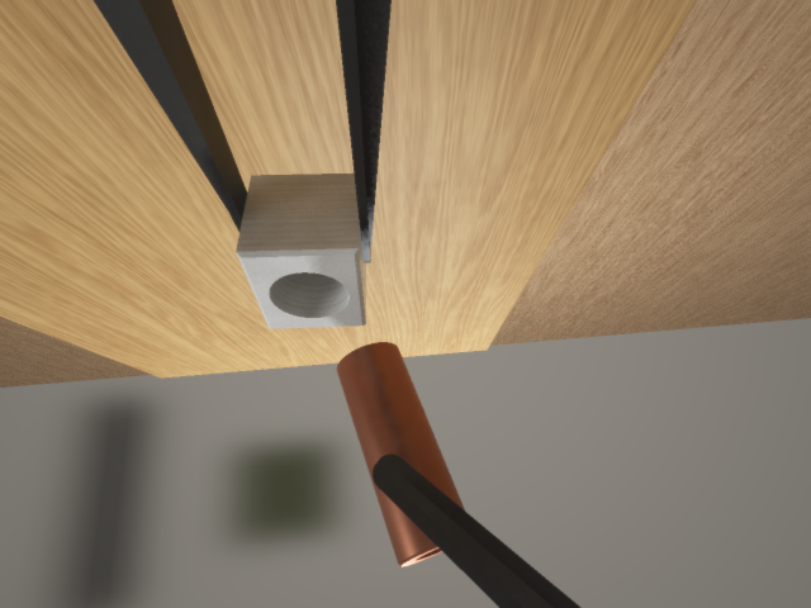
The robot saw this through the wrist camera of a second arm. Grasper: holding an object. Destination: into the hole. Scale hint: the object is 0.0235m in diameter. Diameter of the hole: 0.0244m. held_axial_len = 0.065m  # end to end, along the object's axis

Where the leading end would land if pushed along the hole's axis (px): (368, 345)
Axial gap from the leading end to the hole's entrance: 6.4 mm

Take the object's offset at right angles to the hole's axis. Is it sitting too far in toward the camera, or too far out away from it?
Too far out away from it

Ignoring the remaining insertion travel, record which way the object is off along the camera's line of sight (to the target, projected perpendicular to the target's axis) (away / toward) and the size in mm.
Away, 29.7 mm
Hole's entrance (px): (309, 296)
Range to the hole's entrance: 14.7 cm
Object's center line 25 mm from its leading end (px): (391, 424)
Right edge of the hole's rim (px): (349, 298)
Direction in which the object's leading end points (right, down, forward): [-0.35, -0.78, 0.52]
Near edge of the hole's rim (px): (308, 272)

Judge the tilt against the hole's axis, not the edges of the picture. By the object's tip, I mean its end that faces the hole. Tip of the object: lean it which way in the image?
Right
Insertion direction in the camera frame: [-0.05, -0.83, 0.56]
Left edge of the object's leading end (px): (336, 369)
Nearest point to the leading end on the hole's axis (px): (308, 314)
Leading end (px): (368, 360)
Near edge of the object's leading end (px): (370, 343)
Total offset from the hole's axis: 35.7 mm
